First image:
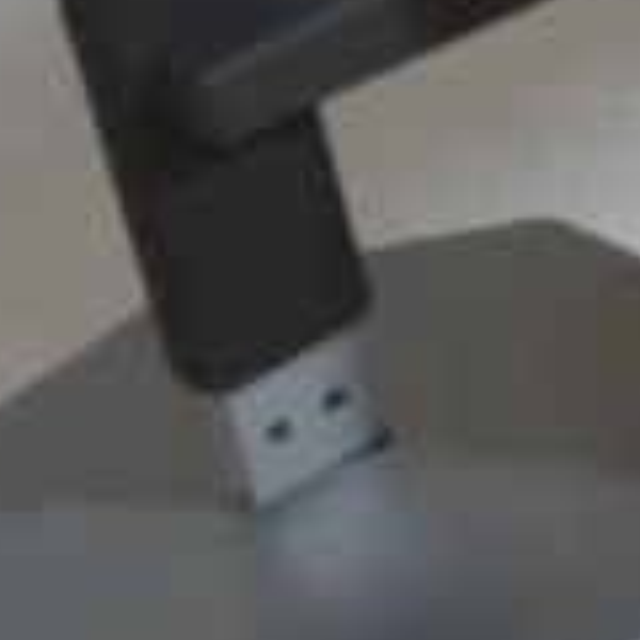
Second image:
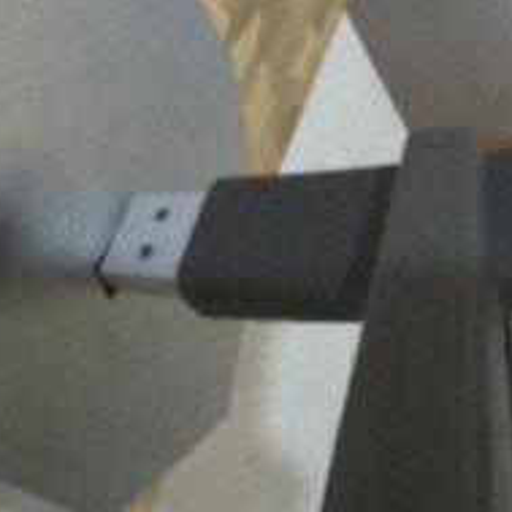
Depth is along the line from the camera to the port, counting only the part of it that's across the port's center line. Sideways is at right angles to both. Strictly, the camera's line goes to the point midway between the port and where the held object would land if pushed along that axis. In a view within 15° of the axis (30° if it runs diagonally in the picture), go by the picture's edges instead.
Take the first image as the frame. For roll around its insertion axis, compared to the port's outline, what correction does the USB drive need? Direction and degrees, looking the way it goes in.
Clockwise 19°

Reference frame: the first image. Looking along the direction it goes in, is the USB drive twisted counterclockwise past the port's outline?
Yes.

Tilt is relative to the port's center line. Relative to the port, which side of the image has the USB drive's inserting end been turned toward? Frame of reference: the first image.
Left

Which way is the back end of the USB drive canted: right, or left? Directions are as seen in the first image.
It's canted right.

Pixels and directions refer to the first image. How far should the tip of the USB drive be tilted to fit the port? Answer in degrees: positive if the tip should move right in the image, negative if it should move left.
+5°

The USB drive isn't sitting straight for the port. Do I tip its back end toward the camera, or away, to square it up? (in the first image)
Away

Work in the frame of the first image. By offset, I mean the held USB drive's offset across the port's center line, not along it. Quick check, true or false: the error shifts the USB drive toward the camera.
True

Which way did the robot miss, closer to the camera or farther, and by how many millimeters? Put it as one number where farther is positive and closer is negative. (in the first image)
-1 mm
